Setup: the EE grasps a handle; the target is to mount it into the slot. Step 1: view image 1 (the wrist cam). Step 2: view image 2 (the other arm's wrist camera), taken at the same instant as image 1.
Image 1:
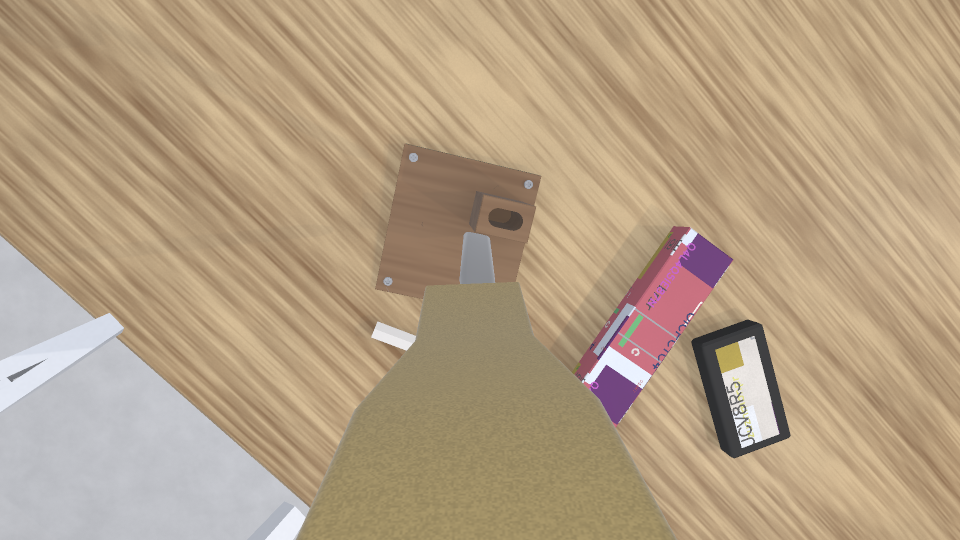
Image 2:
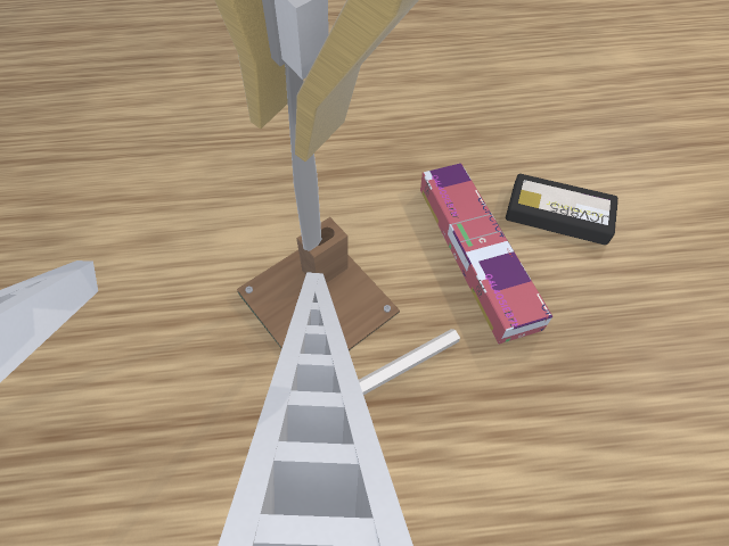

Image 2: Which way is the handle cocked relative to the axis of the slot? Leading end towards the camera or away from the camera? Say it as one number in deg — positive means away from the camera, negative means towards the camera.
7

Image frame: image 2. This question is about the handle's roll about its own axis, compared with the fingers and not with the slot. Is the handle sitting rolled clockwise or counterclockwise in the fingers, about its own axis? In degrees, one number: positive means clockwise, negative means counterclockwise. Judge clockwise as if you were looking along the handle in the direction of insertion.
14

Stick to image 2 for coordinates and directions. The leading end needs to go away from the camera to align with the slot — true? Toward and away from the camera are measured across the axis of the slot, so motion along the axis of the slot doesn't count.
Yes

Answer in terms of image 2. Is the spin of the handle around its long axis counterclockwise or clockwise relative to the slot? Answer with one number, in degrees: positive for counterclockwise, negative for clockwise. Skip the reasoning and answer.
1

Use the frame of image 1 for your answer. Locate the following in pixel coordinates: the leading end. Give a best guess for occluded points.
(476, 236)

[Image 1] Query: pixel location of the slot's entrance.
(505, 219)

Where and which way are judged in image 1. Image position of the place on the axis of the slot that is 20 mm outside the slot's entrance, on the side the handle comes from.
(512, 224)

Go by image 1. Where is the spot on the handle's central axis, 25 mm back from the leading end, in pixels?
(477, 251)

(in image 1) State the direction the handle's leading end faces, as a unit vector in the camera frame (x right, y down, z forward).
[-0.01, -0.28, 0.96]

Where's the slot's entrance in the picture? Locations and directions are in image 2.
(322, 236)

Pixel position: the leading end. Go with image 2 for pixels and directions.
(312, 246)

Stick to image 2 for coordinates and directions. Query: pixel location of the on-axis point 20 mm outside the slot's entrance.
(320, 214)

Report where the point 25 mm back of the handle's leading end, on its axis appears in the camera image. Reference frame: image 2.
(310, 223)

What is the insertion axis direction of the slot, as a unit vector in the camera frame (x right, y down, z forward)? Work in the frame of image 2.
[-0.03, 0.49, 0.87]

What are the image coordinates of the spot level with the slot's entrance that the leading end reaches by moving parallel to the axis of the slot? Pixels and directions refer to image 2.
(314, 257)

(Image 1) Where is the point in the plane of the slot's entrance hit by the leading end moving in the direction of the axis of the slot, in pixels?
(474, 232)

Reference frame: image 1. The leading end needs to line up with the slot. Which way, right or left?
Right

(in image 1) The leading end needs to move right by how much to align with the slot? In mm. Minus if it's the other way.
13.3

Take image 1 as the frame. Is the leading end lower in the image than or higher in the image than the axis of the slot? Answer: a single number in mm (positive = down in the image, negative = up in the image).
5.6

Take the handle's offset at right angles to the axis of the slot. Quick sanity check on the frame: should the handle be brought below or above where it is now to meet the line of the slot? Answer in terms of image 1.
Above
